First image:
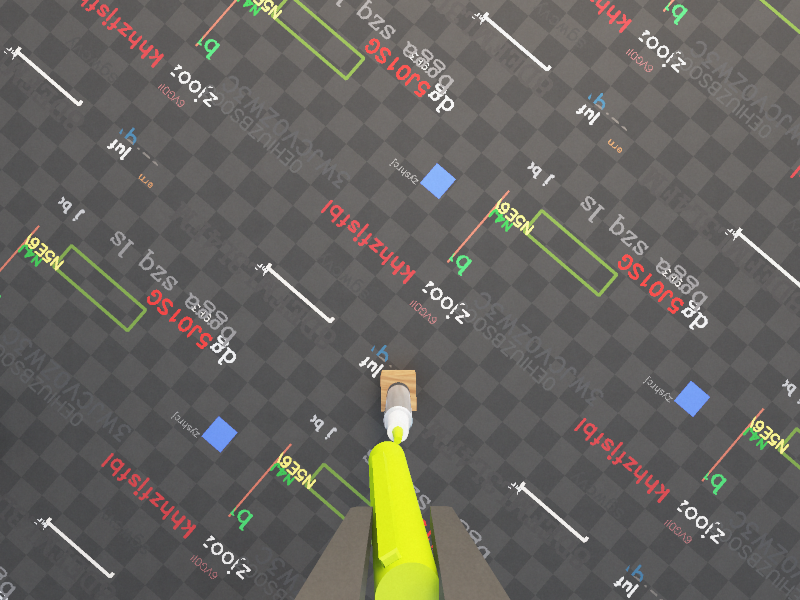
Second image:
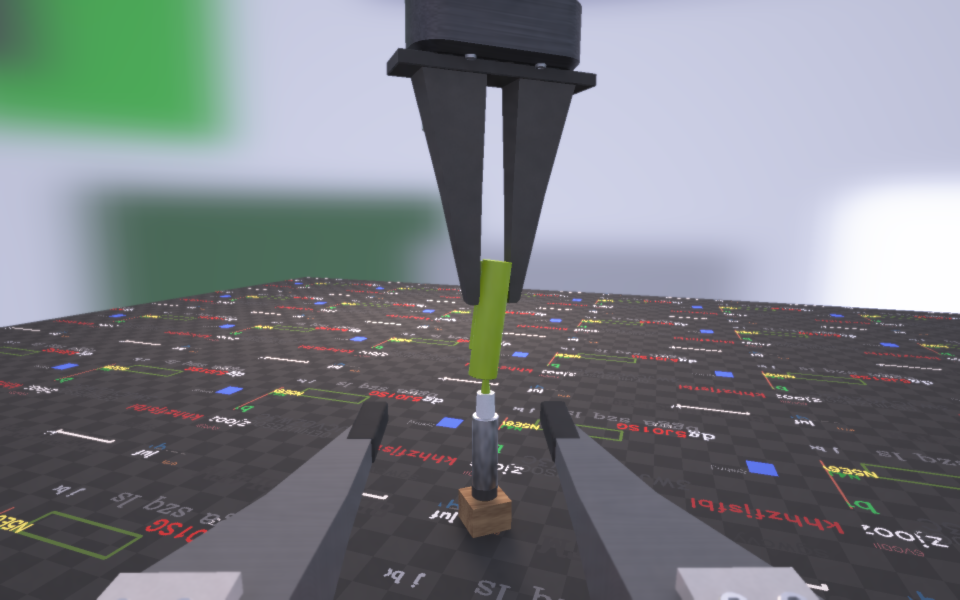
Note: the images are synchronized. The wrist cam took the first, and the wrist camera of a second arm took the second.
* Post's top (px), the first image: (397, 440)
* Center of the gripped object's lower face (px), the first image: (386, 459)
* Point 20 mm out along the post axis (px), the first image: (397, 466)
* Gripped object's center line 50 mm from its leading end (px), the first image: (403, 566)
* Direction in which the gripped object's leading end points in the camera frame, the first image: [-0.12, 0.01, 0.99]
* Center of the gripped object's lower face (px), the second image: (482, 375)
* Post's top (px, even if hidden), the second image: (485, 377)
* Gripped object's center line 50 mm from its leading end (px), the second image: (495, 276)
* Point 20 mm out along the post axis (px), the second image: (486, 339)
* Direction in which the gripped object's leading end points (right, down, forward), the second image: [-0.12, 0.99, 0.12]
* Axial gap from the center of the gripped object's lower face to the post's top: 3.0 mm
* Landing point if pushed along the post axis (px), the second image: (482, 381)
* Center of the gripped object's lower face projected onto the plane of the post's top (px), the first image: (387, 455)

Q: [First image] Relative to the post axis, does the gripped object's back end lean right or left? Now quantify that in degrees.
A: Right, 7°

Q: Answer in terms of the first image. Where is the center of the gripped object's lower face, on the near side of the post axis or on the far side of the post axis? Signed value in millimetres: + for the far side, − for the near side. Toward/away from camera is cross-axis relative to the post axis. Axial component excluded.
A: 6.3

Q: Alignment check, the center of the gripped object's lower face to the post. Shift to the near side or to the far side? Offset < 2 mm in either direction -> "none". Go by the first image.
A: Near side
